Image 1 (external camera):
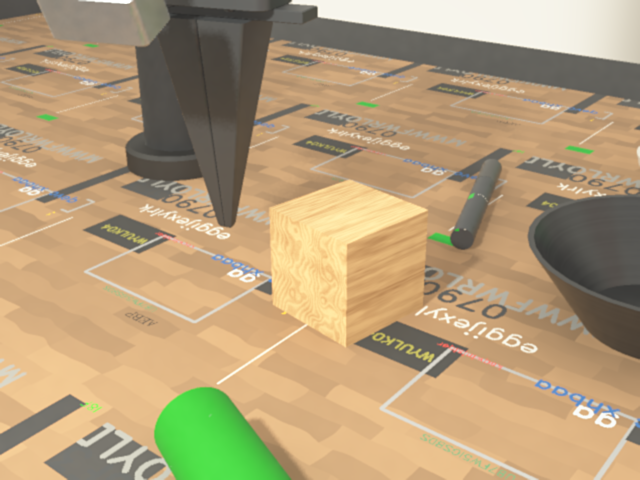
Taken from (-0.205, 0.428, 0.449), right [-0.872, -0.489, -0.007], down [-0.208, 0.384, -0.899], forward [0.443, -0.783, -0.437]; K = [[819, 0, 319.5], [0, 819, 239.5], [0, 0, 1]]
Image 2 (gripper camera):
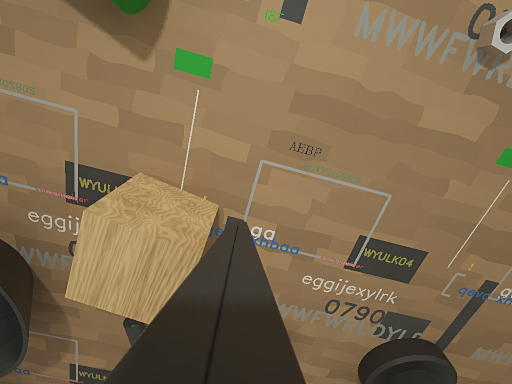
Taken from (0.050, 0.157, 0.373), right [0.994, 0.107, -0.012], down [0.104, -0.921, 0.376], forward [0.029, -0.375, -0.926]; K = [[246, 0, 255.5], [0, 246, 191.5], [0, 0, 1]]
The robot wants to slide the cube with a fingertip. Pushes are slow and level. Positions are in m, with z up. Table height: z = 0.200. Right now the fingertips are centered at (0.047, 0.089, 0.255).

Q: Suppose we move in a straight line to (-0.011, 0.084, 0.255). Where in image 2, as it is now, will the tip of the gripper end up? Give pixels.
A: (133, 220)

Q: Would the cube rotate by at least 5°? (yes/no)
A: yes

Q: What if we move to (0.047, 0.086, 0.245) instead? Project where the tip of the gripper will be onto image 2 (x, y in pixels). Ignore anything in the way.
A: (239, 219)

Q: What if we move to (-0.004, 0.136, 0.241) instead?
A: (151, 123)

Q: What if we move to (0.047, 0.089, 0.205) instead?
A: (244, 190)

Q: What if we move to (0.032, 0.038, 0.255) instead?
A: (208, 292)

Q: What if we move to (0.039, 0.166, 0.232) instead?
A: (238, 71)

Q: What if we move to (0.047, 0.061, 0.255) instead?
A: (235, 264)

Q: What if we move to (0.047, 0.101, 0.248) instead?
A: (241, 199)
